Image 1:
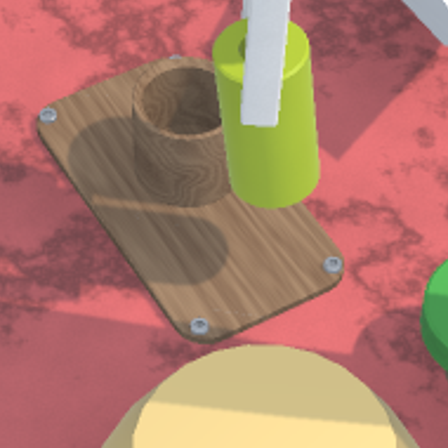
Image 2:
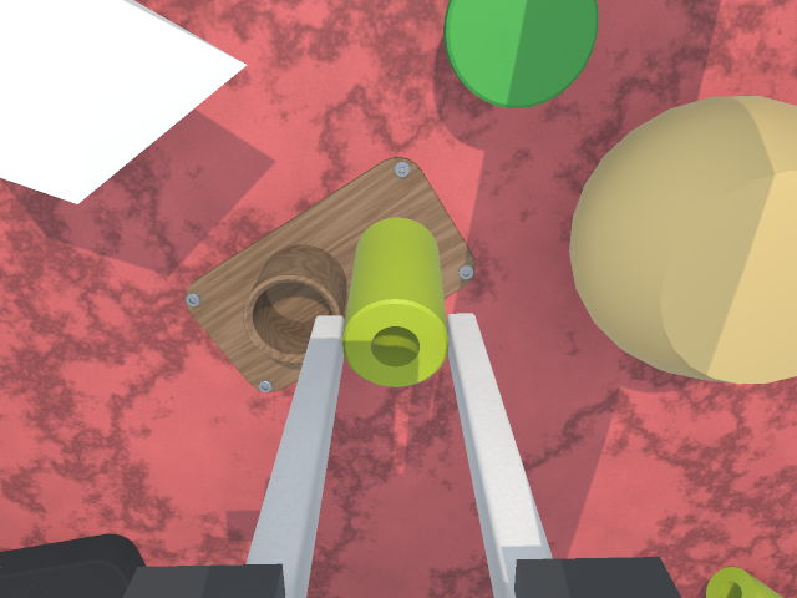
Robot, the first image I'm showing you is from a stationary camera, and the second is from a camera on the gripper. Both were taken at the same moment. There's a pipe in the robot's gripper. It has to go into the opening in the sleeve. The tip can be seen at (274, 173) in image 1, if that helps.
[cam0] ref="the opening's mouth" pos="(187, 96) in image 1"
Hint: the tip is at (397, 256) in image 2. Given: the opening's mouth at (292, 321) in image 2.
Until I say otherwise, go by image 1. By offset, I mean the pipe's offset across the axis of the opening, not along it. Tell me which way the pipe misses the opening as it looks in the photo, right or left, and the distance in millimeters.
Right, 26.0 millimeters
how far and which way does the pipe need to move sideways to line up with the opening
26.0 mm left
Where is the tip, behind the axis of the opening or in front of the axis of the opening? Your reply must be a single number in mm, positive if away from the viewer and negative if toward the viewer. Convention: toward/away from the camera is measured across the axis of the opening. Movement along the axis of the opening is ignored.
-36.1
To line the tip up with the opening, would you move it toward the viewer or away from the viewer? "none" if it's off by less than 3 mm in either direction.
Away
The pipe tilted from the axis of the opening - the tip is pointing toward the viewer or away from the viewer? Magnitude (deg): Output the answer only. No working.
Toward, 1 degree
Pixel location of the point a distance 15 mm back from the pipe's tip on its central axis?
(270, 137)
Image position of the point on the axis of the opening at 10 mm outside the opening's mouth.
(187, 73)
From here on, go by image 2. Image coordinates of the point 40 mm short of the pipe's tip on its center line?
(395, 325)
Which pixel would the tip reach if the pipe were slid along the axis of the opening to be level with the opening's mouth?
(397, 248)
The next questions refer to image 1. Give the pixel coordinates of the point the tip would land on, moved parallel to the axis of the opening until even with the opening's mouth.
(273, 191)
